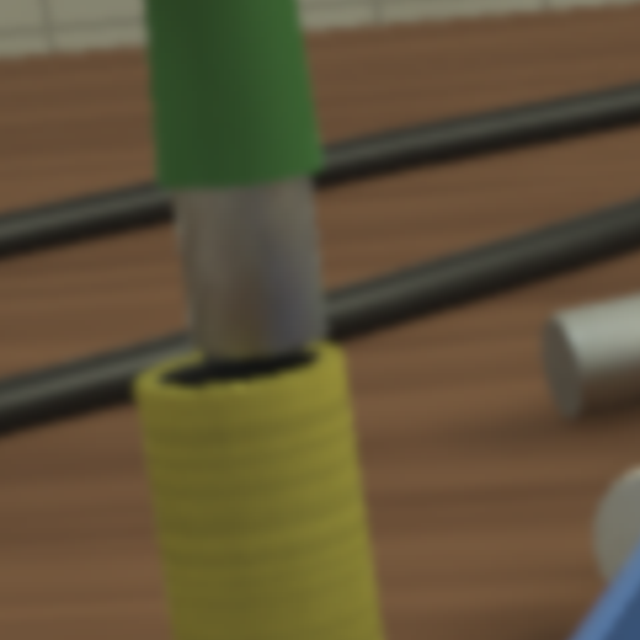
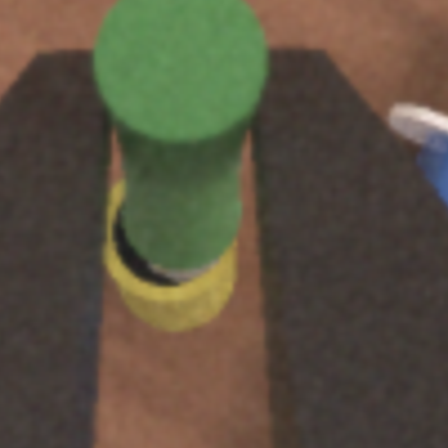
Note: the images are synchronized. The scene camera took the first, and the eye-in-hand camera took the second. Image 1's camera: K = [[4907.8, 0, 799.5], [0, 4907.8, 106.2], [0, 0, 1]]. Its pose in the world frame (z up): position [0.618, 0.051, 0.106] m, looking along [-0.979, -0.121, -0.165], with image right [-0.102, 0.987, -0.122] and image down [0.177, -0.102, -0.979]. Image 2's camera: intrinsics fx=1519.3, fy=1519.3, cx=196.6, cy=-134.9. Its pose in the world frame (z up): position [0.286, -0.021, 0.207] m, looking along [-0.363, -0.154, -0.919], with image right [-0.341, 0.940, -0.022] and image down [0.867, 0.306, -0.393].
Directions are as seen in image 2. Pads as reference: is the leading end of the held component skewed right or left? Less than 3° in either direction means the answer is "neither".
neither
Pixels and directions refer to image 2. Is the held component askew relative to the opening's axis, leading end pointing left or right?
left
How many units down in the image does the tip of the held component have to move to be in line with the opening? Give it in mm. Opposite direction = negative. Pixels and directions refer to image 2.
-0.7
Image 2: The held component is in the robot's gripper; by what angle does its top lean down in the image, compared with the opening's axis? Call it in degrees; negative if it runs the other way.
-1
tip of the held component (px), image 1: (259, 343)
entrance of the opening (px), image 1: (238, 367)
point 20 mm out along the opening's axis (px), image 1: (201, 110)
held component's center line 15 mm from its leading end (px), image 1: (237, 149)
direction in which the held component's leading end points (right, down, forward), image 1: [0.10, 0.99, 0.14]
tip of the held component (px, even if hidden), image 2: (181, 234)
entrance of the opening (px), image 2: (166, 230)
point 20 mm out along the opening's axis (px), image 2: (159, 196)
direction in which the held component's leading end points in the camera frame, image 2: [-0.01, 0.41, 0.91]
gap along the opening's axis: 1.7 mm
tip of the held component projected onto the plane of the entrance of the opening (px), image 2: (182, 236)
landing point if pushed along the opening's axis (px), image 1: (262, 365)
